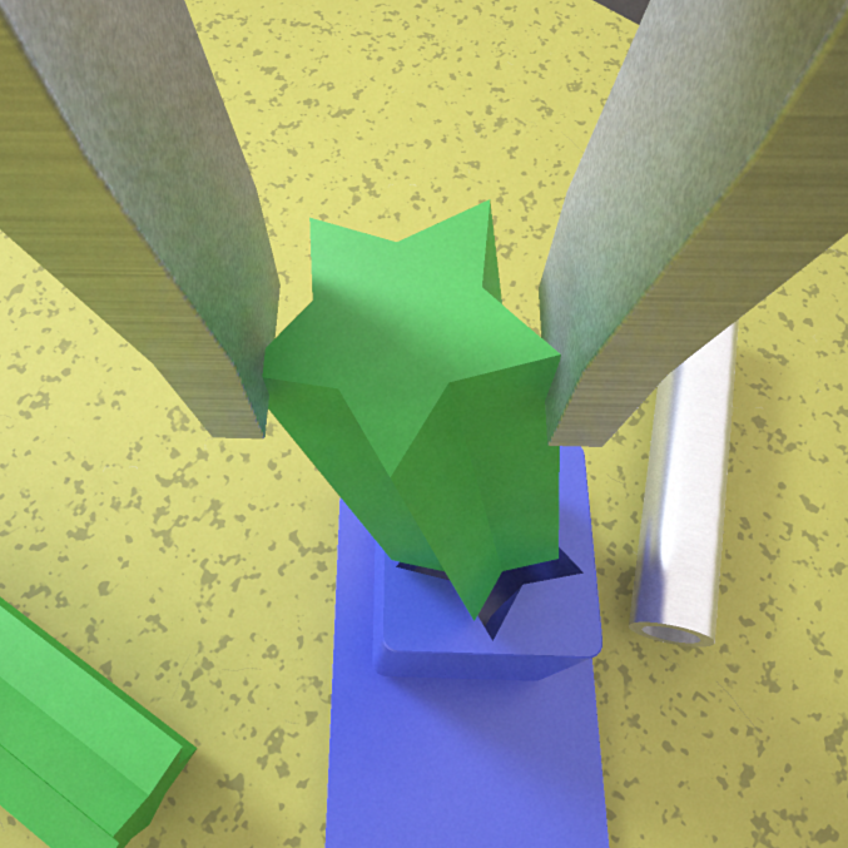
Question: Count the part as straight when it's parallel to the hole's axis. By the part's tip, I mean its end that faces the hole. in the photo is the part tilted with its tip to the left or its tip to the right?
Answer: right
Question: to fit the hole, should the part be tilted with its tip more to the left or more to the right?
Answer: left
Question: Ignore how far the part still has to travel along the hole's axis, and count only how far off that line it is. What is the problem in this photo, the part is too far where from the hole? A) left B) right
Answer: A
